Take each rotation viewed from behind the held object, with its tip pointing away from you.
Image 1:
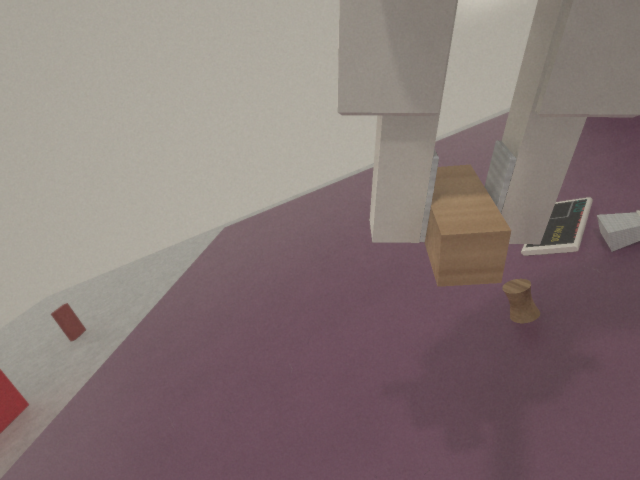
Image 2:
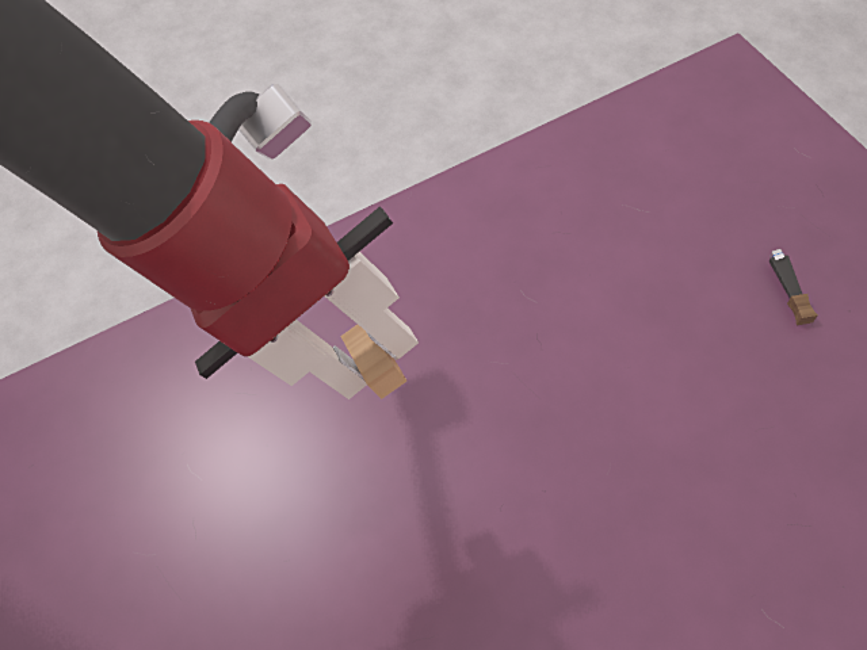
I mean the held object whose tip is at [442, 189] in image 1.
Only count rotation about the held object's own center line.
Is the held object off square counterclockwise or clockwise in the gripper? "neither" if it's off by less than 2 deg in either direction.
counterclockwise
